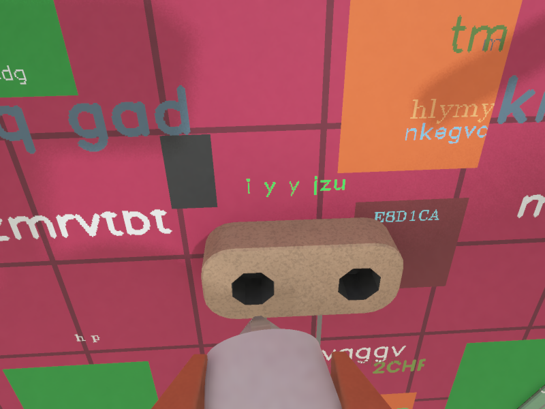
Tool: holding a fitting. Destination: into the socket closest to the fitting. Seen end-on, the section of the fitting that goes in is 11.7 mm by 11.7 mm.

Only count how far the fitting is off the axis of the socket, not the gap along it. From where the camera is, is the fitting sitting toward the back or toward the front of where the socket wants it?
back
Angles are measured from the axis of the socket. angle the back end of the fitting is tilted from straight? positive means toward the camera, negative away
+10°
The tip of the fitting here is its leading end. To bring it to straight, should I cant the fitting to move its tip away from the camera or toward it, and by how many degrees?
Tip toward the camera, 10°
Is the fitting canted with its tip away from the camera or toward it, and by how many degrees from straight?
Tip away from the camera, 10°
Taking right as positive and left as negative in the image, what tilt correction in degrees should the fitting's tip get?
5°
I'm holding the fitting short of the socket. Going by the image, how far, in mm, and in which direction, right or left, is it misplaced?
1.2 mm, right
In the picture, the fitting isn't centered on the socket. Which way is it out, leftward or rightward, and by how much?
Rightward, 1.2 mm
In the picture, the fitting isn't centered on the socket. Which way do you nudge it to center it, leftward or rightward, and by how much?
Leftward, 1.2 mm
